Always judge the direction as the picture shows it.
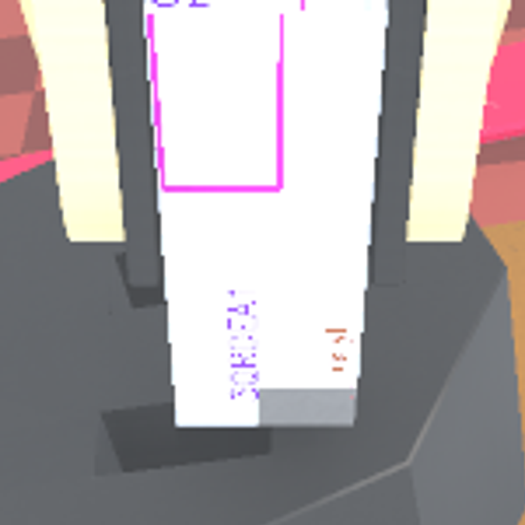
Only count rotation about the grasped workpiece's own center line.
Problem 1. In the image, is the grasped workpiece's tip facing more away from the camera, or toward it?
Away
